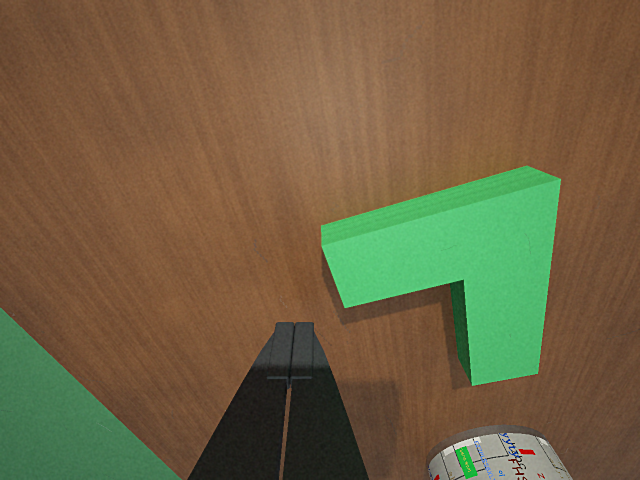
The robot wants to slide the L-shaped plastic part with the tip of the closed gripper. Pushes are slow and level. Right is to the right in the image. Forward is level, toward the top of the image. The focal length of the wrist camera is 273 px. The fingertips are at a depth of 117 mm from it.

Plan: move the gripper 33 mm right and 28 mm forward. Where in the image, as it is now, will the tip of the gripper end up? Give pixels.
[379, 273]

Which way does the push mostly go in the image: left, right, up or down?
right

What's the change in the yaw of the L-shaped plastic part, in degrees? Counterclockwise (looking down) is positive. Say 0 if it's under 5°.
-13
